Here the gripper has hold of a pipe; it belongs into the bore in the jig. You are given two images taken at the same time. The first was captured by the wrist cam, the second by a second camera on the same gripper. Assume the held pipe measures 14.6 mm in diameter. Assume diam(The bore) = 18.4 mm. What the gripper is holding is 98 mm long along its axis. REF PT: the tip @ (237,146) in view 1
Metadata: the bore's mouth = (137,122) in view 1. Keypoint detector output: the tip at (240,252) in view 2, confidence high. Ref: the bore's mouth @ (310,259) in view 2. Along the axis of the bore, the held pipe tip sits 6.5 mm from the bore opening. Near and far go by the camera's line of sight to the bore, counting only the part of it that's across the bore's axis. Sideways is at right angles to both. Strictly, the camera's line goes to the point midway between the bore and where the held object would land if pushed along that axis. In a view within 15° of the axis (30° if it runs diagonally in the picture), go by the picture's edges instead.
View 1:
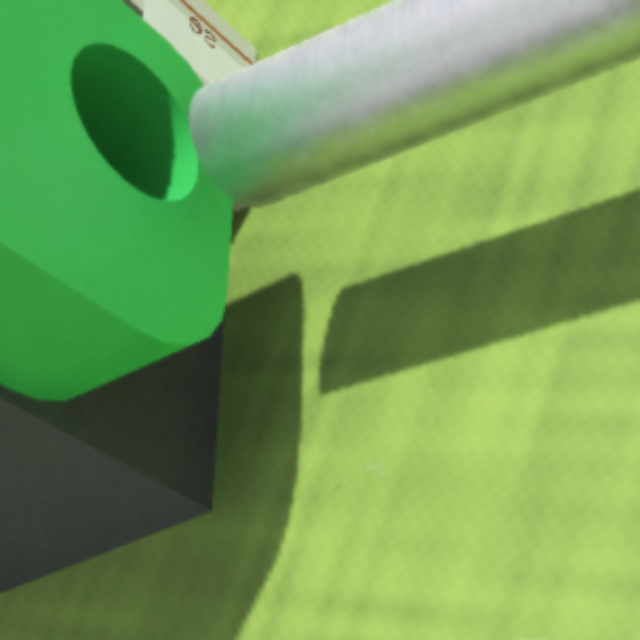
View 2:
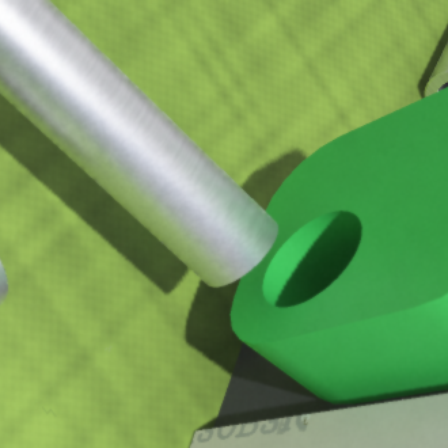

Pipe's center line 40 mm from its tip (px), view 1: (517,28)
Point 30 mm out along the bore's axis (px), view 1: (344,12)
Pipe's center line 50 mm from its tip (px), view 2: (27,50)
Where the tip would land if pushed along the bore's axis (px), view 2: (267,273)
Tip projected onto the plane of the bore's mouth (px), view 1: (195,167)

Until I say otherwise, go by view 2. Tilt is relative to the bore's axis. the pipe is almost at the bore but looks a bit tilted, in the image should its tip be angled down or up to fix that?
its tip should be angled up.

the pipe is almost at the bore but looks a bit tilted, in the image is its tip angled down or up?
its tip is angled down.

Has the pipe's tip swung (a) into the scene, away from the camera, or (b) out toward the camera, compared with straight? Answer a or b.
b

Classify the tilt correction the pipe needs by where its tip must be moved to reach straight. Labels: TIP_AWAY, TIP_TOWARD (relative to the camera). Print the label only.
TIP_AWAY

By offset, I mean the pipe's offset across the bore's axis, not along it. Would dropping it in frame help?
No

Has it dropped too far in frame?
Yes

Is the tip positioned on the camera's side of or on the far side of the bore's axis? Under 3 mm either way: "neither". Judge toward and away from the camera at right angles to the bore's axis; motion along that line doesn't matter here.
Far side

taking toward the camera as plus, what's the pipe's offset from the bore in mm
-6.6 mm
